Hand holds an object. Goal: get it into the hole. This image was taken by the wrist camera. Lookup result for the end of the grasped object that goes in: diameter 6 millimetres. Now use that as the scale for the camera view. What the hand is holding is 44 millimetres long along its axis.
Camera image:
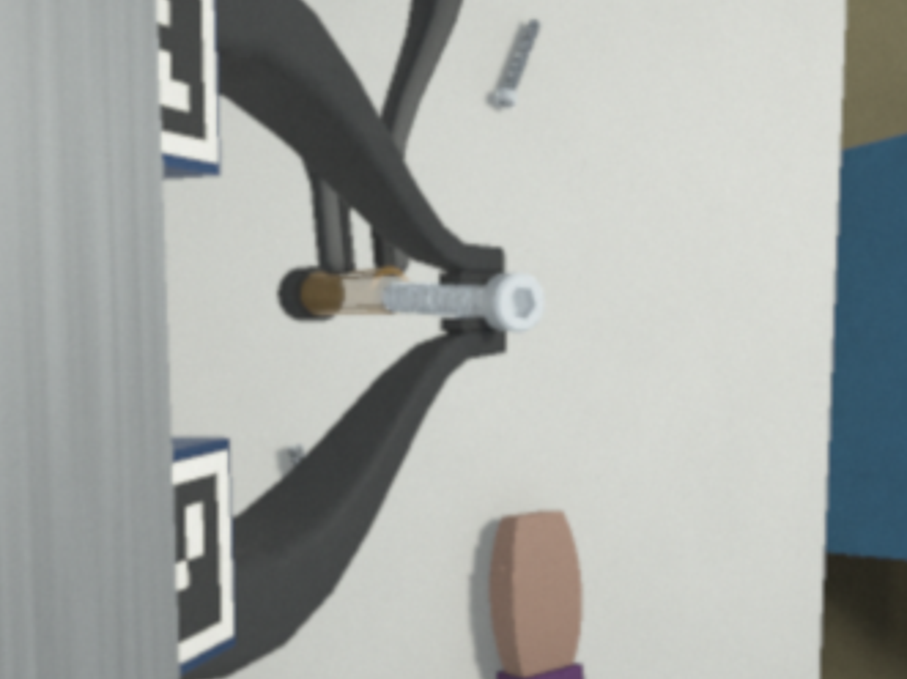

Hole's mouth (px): [391, 290]
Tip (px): [395, 296]
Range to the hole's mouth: 19.6 cm
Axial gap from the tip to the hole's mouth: 0.9 mm
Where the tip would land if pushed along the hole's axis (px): [393, 297]
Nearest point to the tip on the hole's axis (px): [394, 290]

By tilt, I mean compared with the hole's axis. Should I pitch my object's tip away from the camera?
No.

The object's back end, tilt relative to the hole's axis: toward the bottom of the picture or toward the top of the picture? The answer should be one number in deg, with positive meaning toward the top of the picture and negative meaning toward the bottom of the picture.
-2

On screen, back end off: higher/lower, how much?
Lower, 2°

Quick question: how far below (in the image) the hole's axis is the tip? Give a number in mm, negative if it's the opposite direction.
1.2

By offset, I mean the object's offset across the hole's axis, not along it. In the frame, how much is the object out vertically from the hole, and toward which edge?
1.2 mm, toward the bottom edge
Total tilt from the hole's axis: 6°
